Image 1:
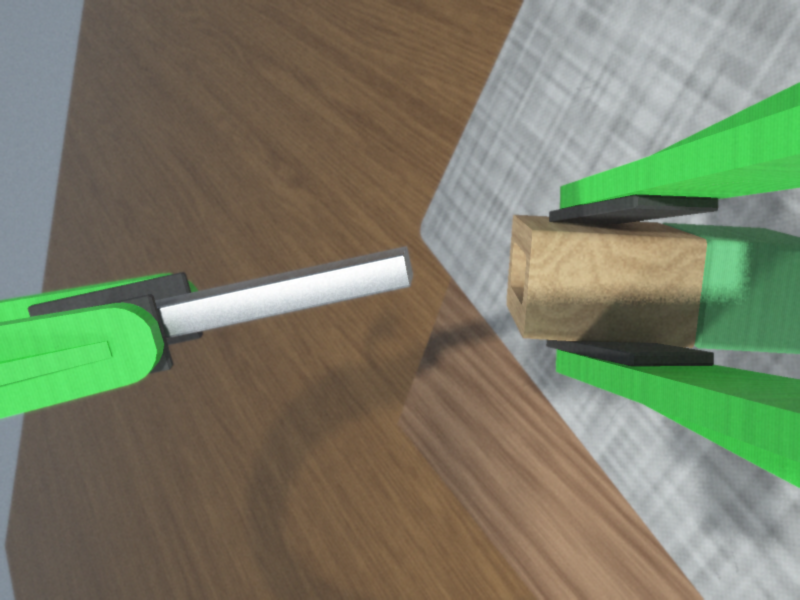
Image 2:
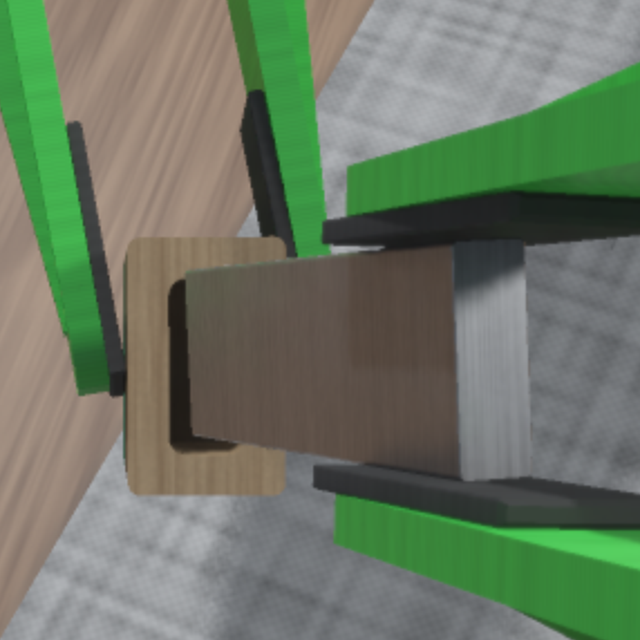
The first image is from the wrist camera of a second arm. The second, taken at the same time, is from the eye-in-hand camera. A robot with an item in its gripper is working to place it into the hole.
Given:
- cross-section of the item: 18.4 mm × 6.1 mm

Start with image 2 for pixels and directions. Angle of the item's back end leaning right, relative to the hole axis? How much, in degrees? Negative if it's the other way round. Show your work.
Leading end at [214, 351]
50 mm back along its center line: [407, 357]
If it were straight, that would be at [250, 355]
The difference has a component of 159.3 px right
At about 11.96 px/mm, that's 159.3 / 11.96 = 13.3 mm
Its back end leans asin(13.3 / 50) = 15° that way, so its leading end points left
=> 15
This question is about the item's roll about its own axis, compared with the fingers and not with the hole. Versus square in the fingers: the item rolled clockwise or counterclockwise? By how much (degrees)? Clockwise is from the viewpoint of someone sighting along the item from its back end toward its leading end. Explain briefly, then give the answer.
Across its leading end, its midline runs from [210, 268] to [218, 434]
Square in the fingers, that would run from [217, 268] to [211, 434]
So it's rolled about 5° counterclockwise
=> counterclockwise, 5°
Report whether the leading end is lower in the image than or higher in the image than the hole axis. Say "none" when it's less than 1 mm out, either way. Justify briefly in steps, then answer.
Leading end at [214, 351], hole at [206, 366]
Gap along the axis ≈ 21.0 mm
Pushed straight in, it lands at [204, 350]
Its miss has a component of 16.1 px up in the image
Scale that way ≈ 8.17 px/mm
Offset = 16.1 / 8.17 = 2.0 mm
=> higher
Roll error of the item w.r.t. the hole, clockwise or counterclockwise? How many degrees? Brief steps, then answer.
Across its leading end, its midline runs from [210, 268] to [218, 434]
Matched to the hole, that would run from [214, 268] to [214, 434]
So it's rolled about 3° counterclockwise
=> counterclockwise, 3°
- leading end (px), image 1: [408, 265]
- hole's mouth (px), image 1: [517, 271]
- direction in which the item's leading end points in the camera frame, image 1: [0.98, -0.21, -0.07]
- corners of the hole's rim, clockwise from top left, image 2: [168, 278], [244, 277], [244, 454], [168, 455]
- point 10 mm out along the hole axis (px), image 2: [211, 368]
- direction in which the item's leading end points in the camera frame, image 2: [-0.23, -0.05, 0.97]
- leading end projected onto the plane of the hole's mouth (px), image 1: [519, 271]
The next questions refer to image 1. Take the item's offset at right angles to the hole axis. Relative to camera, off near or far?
Near
